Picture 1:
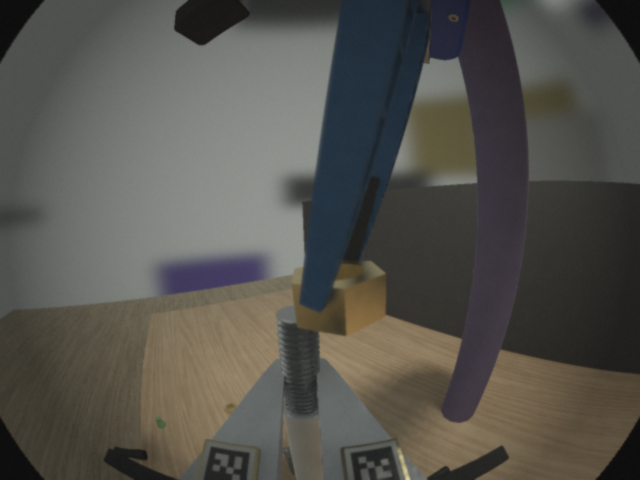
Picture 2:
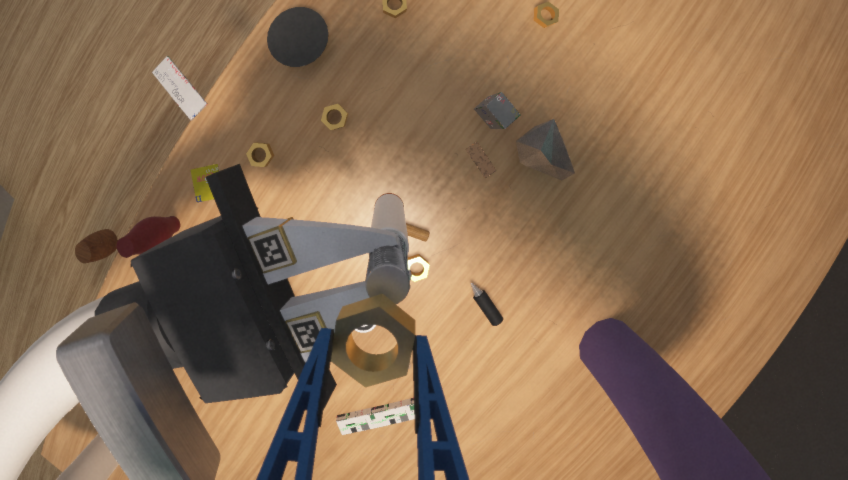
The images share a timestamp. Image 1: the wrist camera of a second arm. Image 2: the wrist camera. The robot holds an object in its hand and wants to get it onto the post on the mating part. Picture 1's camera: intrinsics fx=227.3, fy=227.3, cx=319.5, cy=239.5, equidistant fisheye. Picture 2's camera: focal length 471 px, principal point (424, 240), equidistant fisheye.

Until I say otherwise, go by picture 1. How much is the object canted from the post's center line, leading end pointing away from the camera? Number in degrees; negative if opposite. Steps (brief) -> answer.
If it were straight, the object would be seen about 66° from end-on
It's seen about 63° from end-on
Its rear end leans 66 - 63 = 3° closer to the camera, so its leading end points farther from the camera
=> 3
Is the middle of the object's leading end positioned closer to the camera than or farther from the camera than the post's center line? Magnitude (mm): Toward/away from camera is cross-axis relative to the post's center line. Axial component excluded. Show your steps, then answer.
Picture 1: leading end at (338, 312), post at (297, 312)
Picture 2: leading end at (375, 332), post at (387, 286)
Let g be the gap along the axis, d the offset away from picture 1's camera, and s the offset to the right in picture 1
s ≈ 13.8 mm
In picture 1 it looks -0.7 mm out along the axis: 0.91 g + 0.41 d - 0.04 s = -0.7
In picture 2 it looks -4.0 mm across the axis (right is positive): 0.94 d + 0.33 s = -4.0
Solving: g = 3.9 mm, d = -9.1 mm
=> 9.1 mm closer
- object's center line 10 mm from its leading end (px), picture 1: (337, 282)
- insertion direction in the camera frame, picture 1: [0.01, 0.99, 0.11]
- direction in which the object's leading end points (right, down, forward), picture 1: [0.08, 0.99, 0.15]
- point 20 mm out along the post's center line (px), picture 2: (387, 308)
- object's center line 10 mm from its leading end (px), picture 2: (372, 344)
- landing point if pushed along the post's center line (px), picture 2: (375, 327)
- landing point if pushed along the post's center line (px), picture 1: (338, 323)
